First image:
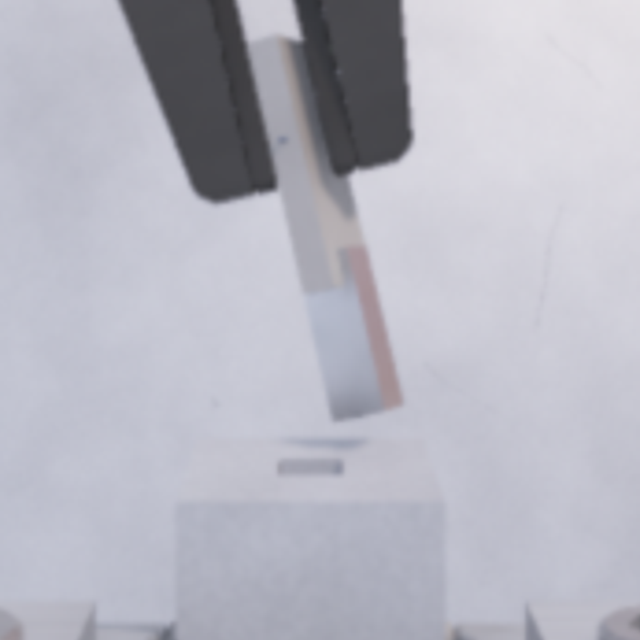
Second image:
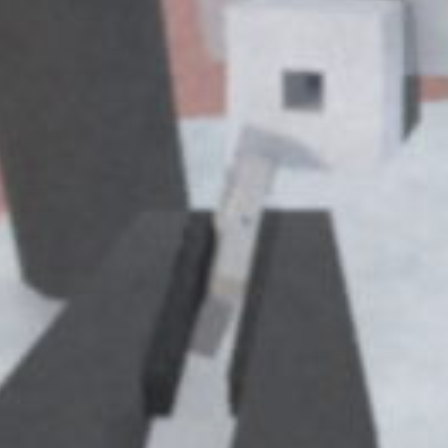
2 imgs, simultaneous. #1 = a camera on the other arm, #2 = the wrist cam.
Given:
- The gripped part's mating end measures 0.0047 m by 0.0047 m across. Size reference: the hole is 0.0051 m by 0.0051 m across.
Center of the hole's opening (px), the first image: x=310, y=466
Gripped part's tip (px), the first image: x=368, y=414
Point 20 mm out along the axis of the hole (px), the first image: x=310, y=207
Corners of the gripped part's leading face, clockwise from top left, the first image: x=332, y=423, x=353, y=416, x=404, y=405, x=385, y=412
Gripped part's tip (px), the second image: x=257, y=144
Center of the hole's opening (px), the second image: x=302, y=91
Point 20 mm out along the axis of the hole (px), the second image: x=241, y=143
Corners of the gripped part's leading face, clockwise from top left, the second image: x=244, y=121, x=282, y=135, x=269, y=168, x=231, y=154
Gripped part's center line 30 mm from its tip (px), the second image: x=218, y=306
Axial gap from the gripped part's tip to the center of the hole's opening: 2.7 mm
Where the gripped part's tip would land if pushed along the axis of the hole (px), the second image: x=265, y=137
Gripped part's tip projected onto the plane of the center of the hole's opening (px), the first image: x=368, y=447
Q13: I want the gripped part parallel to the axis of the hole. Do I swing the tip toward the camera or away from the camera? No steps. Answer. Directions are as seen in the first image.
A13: Away
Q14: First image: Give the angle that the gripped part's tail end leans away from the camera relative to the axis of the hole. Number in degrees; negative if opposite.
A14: 11
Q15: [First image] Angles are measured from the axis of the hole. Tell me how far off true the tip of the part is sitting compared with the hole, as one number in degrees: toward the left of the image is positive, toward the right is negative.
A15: -13°
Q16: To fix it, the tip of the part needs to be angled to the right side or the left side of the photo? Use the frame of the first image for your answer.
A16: It needs to be angled to the left side.
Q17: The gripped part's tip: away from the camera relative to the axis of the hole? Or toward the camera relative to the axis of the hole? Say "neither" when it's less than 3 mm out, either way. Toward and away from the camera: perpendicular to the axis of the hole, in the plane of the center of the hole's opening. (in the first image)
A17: Away
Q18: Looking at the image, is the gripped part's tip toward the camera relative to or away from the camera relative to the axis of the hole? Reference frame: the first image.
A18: Away
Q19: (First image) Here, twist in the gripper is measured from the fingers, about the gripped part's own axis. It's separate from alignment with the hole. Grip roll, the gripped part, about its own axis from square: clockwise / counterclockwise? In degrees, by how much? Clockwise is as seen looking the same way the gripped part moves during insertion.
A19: Clockwise, 23°
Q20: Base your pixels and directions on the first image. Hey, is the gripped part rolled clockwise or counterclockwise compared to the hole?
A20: Clockwise
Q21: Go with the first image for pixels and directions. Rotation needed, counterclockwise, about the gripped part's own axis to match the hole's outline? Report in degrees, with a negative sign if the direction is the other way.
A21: 23
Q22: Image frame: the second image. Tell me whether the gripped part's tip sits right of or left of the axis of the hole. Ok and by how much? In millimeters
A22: Left, 4.8 mm
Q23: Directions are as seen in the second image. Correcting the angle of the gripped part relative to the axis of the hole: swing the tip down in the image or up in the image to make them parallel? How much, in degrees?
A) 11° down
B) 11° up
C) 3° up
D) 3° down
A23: A
